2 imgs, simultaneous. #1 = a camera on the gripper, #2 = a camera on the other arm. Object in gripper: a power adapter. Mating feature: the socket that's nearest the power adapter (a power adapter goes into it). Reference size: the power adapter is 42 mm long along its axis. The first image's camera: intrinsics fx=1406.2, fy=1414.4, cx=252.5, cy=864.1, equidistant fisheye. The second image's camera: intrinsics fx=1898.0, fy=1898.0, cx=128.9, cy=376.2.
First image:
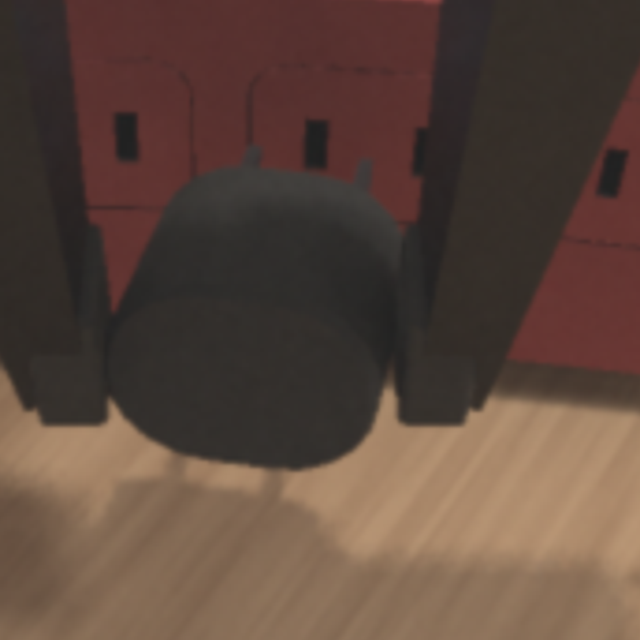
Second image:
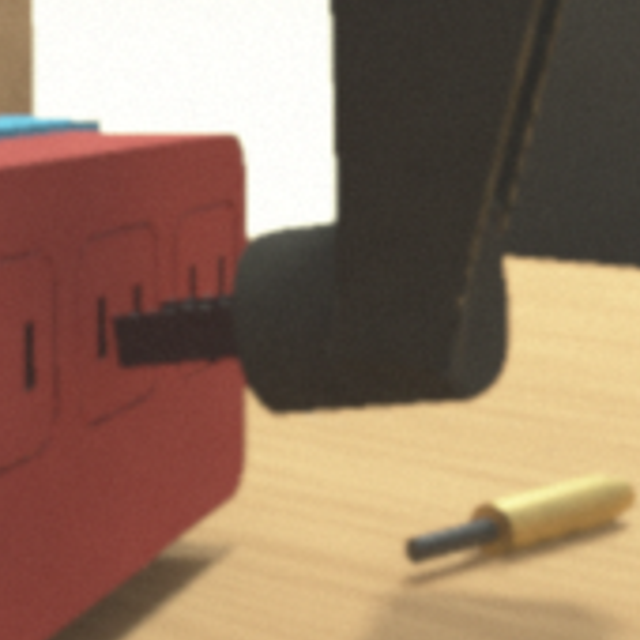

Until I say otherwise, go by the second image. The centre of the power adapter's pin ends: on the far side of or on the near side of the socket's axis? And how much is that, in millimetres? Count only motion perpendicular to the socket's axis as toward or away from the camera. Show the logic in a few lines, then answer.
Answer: The second image: tip at (140, 334), socket at (120, 321)
The first image: tip at (310, 173), socket at (370, 148)
Let g be the gap along the axis, d the offset away from the second image's camera, and s the offset downward in the second image
s ≈ 1.5 mm
In the second image it looks 2.5 mm out along the axis: 0.94 g + 0.35 d = 2.5
In the first image it looks -6.8 mm across the axis (right is positive): 0.98 d - 0.19 s = -6.8
Solving: g = 5.1 mm, d = -6.6 mm
Answer: near side, 6.6 mm

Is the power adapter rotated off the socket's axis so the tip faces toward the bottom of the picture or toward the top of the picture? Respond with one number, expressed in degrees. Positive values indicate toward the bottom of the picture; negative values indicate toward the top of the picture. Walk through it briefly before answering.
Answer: Tip at (140, 334)
30 mm back along its center line: (376, 311)
If it were straight, that would be at (387, 346)
The difference has a component of 34.5 px toward the top of the picture
At about 8.83 px/mm, that's 34.5 / 8.83 = 3.9 mm
Its rear end leans asin(3.9 / 30) = 7° that way, so its tip points toward the bottom of the picture
Answer: 7

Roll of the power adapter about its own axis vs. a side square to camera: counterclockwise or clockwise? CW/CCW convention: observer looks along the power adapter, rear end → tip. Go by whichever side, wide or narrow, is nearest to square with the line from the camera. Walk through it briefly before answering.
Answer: Across its tip, its midline runs from (136, 308) to (144, 360)
Square to the camera, that would run from (138, 308) to (143, 360)
So it's rolled about 6° counterclockwise
Answer: counterclockwise

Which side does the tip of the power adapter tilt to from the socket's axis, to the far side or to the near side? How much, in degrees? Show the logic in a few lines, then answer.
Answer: If it were straight, the power adapter would be seen about 70° from end-on
It's seen about 63° from end-on
Its rear end leans 70 - 63 = 7° to the near side, so its tip points to the far side
Answer: far side, 7 degrees

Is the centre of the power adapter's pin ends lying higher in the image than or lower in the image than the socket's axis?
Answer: lower

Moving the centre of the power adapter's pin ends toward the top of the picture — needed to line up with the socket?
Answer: yes
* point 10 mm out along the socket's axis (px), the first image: (368, 200)
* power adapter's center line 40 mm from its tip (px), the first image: (241, 375)
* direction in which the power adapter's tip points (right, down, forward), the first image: [0.19, -0.82, 0.53]
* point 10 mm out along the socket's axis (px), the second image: (197, 324)
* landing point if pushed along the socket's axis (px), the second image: (100, 332)
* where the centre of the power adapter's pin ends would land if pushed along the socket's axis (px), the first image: (312, 147)

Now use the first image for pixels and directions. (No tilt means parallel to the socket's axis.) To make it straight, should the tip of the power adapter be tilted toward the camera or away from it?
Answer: The tip should be tilted 9° toward the camera.

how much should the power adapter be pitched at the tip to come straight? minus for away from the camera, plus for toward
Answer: +9°

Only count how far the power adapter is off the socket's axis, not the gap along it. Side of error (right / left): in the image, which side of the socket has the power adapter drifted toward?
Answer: Left

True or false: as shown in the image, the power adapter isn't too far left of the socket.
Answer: False
